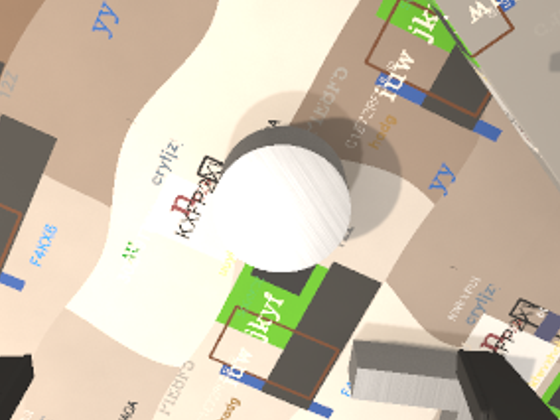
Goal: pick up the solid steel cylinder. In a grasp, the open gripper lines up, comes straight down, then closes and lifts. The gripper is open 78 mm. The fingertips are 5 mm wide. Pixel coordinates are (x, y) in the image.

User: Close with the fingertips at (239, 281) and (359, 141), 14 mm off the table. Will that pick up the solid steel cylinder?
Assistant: Yes.
